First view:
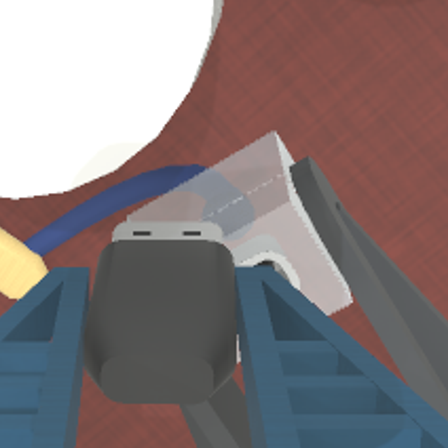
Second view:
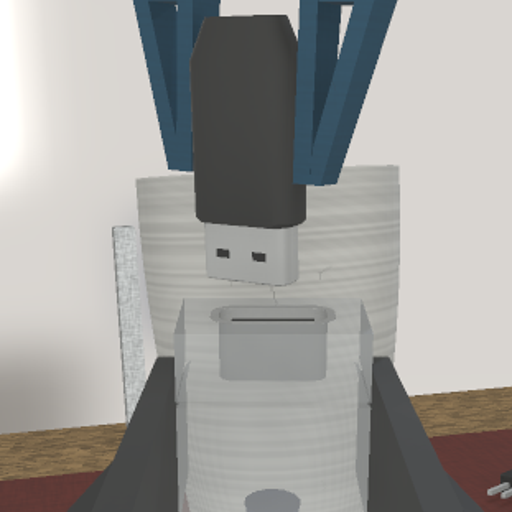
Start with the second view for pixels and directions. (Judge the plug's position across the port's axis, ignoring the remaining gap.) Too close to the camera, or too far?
Too far.

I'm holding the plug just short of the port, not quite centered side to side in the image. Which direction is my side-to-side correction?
Rightward.

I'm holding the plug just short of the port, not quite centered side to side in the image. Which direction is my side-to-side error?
Leftward.

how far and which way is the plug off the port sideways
3.1 mm left
